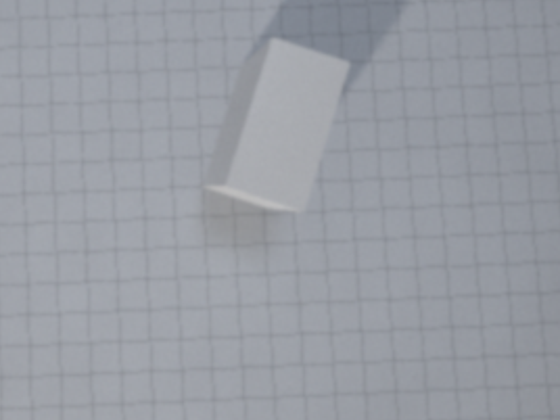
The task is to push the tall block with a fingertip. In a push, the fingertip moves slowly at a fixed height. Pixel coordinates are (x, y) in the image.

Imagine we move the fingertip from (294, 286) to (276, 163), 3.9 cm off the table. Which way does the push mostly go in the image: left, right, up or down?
up

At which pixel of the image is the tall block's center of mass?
(268, 130)

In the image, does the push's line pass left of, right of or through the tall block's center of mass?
Through it

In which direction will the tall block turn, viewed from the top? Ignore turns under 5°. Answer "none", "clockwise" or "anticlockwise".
none
